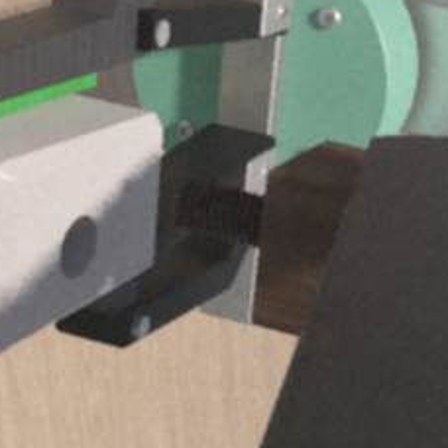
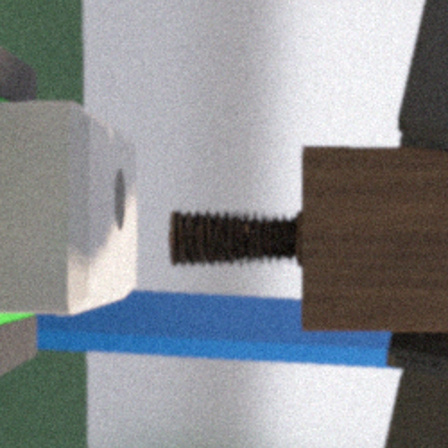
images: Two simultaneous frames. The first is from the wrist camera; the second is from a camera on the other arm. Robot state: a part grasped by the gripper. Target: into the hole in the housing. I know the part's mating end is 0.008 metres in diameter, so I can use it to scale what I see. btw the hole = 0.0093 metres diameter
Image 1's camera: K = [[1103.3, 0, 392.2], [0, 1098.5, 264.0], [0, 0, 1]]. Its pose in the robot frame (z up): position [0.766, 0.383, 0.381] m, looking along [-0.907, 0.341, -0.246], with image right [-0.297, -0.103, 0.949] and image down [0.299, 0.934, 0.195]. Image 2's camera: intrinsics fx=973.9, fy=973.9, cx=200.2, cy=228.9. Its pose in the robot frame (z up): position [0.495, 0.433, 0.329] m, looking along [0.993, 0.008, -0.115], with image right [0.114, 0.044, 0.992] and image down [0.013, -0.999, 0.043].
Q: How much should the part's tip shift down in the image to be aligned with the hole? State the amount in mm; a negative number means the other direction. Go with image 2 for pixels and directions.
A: -5
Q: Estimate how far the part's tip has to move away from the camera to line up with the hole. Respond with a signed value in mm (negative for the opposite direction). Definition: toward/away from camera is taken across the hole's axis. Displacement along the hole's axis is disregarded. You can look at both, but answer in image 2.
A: 13
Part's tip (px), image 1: (184, 202)
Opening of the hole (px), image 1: (79, 247)
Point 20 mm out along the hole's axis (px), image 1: (206, 281)
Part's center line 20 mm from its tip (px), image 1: (309, 233)
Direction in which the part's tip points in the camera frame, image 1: [-0.94, -0.24, 0.25]
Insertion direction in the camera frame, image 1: [-0.94, -0.24, 0.25]
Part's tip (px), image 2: (172, 238)
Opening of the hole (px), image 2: (120, 200)
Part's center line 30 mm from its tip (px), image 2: (398, 238)
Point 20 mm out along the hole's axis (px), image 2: (255, 199)
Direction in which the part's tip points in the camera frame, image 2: [-1.00, 0.00, 0.10]
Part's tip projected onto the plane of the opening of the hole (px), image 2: (103, 238)
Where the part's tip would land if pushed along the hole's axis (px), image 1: (128, 188)
